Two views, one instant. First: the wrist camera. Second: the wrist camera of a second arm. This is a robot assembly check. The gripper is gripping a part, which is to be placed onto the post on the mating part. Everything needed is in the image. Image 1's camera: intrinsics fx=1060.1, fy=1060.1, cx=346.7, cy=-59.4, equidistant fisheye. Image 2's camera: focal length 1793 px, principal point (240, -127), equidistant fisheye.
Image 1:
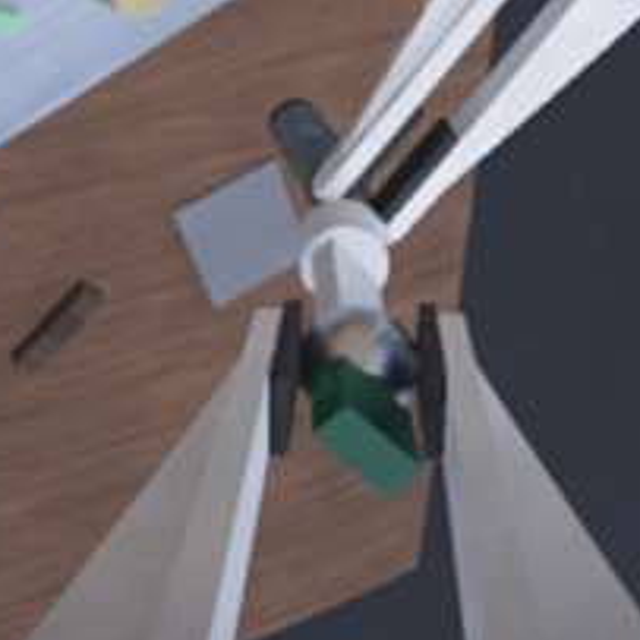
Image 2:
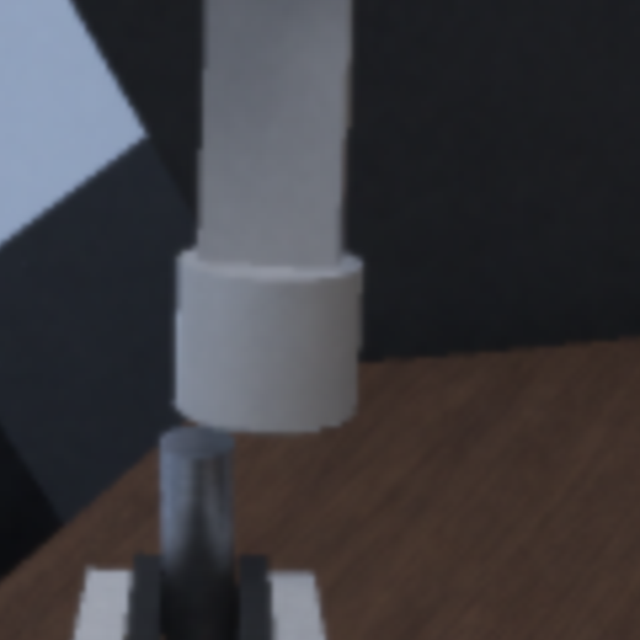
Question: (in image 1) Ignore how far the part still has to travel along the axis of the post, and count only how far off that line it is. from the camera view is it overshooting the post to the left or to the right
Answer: to the left
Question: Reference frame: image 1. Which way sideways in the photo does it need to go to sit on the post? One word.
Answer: right
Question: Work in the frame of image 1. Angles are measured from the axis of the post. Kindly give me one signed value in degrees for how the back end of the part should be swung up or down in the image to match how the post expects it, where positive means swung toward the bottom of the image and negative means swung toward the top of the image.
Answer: -6.2°
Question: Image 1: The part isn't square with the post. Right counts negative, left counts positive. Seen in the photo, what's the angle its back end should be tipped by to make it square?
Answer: -7.7°
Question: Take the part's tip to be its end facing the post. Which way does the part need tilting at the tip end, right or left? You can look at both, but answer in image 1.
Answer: Left
